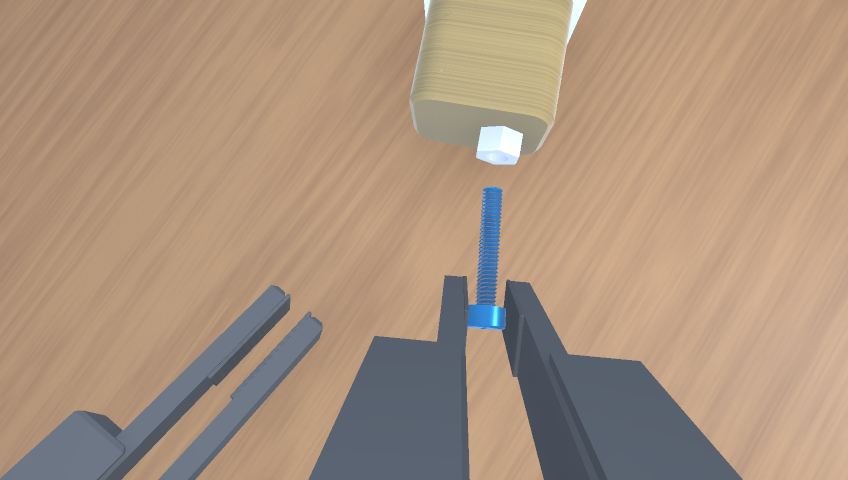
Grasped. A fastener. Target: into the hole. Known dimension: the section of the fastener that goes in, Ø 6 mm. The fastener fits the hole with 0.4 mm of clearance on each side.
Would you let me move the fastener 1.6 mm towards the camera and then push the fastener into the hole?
No. That move goes the wrong way. Swing the fastener's tail end 6° left and 5° away from the camera, pivoting on its tip. Shift the fastener 1.6 mm away from the camera. Then push it straight in.
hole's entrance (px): (496, 157)
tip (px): (492, 189)
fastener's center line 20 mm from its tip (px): (488, 256)
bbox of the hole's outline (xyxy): [485, 153, 508, 161]
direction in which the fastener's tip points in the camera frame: [0.09, -0.97, 0.23]
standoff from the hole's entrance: 10.5 mm
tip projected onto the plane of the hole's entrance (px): (498, 156)
